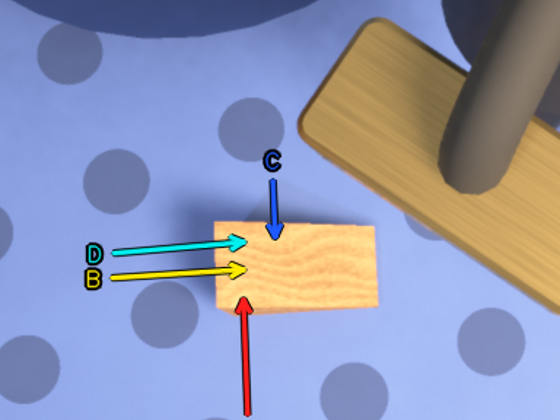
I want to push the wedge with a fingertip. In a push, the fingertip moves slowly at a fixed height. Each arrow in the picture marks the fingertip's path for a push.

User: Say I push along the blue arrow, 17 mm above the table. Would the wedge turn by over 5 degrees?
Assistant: No.
